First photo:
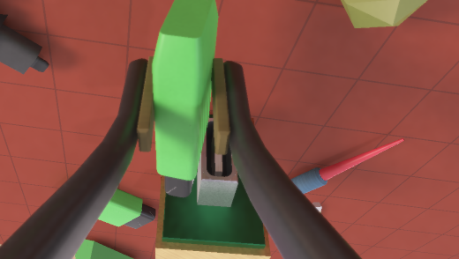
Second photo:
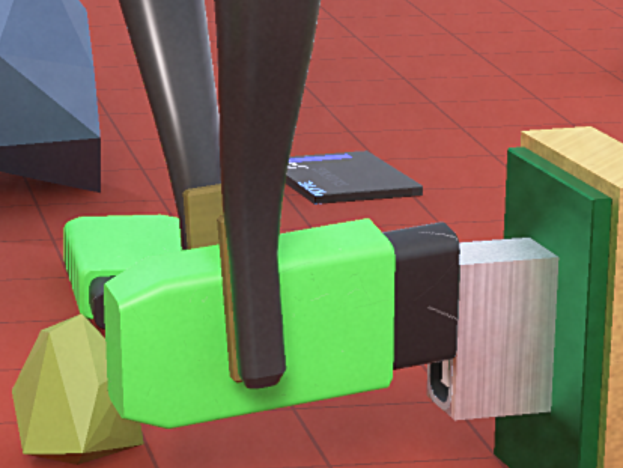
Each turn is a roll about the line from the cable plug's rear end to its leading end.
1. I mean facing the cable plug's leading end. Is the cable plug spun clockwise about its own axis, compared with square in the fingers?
no
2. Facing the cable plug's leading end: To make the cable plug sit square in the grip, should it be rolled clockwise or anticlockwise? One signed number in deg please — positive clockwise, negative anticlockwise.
10.6
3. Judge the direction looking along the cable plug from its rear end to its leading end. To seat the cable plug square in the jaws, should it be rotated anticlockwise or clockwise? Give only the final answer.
anticlockwise
